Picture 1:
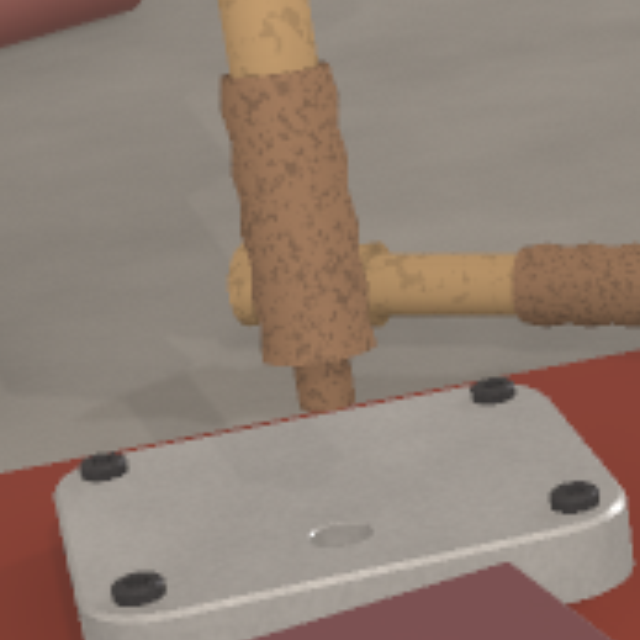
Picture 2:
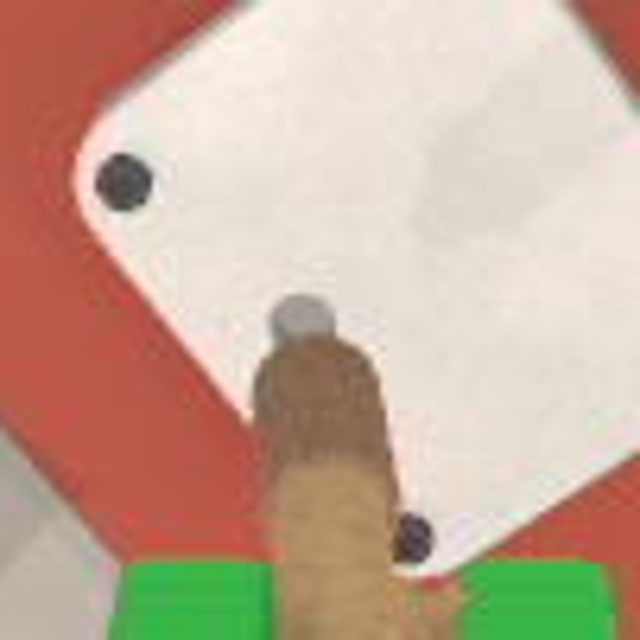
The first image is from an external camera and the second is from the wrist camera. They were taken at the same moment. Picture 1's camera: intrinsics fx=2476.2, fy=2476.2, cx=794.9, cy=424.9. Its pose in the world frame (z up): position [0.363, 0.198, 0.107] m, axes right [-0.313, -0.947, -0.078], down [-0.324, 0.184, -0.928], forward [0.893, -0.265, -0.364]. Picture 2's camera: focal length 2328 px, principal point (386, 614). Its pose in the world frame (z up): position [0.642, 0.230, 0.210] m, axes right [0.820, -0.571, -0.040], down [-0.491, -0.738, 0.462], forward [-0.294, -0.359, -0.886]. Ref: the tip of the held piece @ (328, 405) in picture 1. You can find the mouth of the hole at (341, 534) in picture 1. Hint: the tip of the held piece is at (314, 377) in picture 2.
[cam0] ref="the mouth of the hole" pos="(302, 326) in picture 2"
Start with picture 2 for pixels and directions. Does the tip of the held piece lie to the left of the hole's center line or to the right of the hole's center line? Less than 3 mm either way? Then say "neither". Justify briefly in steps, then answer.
Tip at (314, 377), hole at (302, 326)
Gap along the axis ≈ 12.6 mm
Pushed straight in, it lands at (323, 323)
Its miss has a component of 20.1 px to the right
Scale that way ≈ 11.19 px/mm
Offset = 20.1 / 11.19 = 1.8 mm
Answer: neither
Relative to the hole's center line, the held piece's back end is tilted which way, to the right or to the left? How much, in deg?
5 degrees right
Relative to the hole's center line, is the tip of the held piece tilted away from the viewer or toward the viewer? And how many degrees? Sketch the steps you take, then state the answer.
If it were straight, the held piece would be seen about 22° from end-on
It's seen about 18° from end-on
Its back end leans 22 - 18 = 4° toward the viewer, so its tip points away from the viewer
Answer: 4 degrees away
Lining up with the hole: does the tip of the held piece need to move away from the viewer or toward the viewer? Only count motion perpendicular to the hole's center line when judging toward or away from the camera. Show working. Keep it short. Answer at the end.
Picture 2: tip at (314, 377), hole at (302, 326)
Picture 1: tip at (328, 405), hole at (341, 534)
Let g be the gap along the axis, d the offset away from picture 2's camera, and s the offset to the right in picture 2
s ≈ 1.8 mm
In picture 2 it looks 3.9 mm out along the axis: 0.36 g + 0.93 d - 0.01 s = 3.9
In picture 1 it looks 12.3 mm out along the axis: 0.92 g - 0.25 d + 0.29 s = 12.3
Solving: g = 12.6 mm, d = -0.7 mm
Answer: away
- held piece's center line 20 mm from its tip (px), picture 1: (295, 198)
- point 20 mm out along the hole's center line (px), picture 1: (310, 339)
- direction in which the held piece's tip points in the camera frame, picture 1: [0.11, 0.96, 0.25]
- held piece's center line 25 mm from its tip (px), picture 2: (325, 483)
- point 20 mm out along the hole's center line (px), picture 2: (285, 414)
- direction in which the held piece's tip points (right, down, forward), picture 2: [-0.06, -0.41, 0.91]
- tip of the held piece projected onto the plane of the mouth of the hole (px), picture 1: (347, 526)
